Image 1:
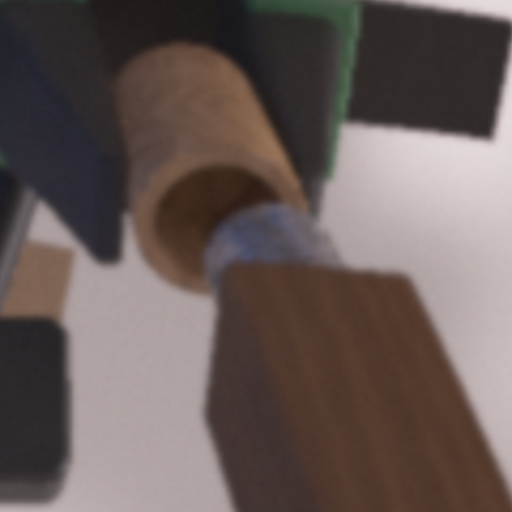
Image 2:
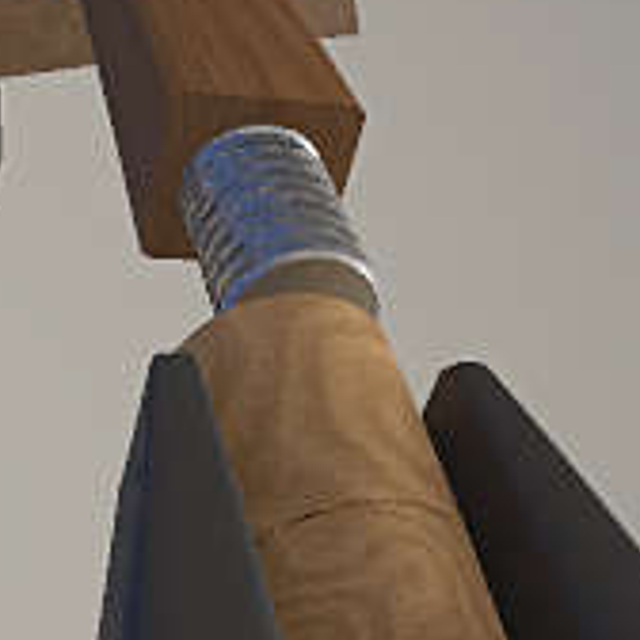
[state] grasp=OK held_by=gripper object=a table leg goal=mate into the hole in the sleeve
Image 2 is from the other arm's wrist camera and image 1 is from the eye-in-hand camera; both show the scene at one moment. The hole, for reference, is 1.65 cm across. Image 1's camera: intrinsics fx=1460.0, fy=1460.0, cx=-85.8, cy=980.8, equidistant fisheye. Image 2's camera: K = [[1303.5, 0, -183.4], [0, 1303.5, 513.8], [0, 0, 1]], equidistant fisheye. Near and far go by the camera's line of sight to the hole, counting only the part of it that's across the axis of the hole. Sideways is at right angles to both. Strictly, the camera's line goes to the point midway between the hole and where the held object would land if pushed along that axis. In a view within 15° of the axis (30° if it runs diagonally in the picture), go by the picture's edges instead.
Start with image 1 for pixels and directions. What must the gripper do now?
Shift the table leg 0.004 m left and 0.003 m towards the camera. Then push it straight in.

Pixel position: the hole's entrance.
(220, 223)

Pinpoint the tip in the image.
(269, 260)

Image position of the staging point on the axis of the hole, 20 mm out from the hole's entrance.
(246, 299)

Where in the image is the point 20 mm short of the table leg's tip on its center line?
(303, 343)

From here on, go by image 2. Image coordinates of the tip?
(303, 320)

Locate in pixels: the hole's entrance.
(273, 386)

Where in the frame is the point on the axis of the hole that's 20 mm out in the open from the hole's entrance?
(222, 243)

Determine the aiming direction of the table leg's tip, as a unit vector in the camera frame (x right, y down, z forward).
[-0.02, 0.76, -0.65]

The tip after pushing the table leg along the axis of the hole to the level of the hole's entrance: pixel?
(326, 381)

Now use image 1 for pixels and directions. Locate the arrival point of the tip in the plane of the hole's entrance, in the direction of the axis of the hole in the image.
(258, 231)
